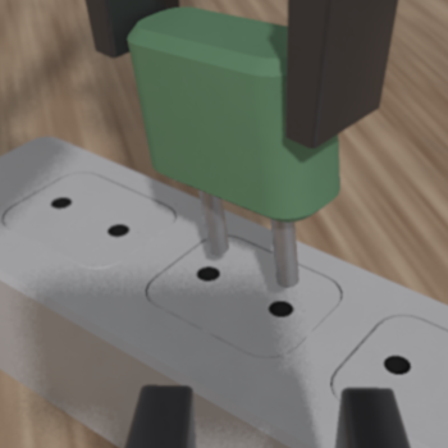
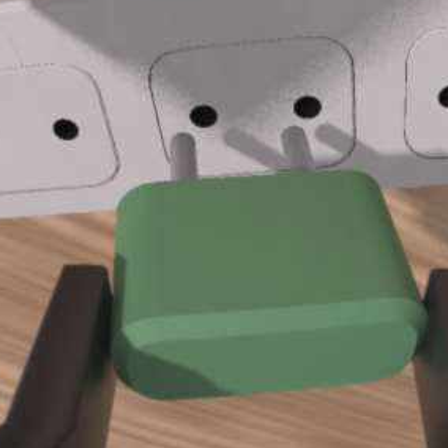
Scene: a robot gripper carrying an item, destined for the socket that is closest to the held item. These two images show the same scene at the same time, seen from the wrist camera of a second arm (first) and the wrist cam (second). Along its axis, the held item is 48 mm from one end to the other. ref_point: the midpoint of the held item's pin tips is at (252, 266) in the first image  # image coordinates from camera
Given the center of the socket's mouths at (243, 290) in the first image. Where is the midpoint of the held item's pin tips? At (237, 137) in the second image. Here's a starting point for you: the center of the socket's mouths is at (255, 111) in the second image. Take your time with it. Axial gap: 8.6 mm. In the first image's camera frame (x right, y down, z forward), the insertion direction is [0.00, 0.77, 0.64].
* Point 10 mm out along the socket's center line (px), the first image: (243, 253)
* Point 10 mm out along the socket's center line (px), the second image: (255, 145)
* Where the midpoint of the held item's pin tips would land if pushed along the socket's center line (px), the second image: (238, 108)
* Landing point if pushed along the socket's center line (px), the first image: (252, 298)
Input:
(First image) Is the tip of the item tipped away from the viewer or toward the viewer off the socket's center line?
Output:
Toward
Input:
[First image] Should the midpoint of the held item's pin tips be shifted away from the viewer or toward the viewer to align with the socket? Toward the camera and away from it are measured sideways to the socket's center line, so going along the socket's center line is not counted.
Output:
Away
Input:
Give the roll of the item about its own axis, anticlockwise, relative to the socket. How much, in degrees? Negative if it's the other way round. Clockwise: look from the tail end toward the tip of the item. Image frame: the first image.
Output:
-7
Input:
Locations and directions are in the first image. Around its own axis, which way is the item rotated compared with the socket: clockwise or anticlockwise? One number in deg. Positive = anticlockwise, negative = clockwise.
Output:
-7
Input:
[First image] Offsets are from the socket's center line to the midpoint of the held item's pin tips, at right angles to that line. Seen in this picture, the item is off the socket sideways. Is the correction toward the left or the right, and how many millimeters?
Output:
Toward the left, 1.7 mm
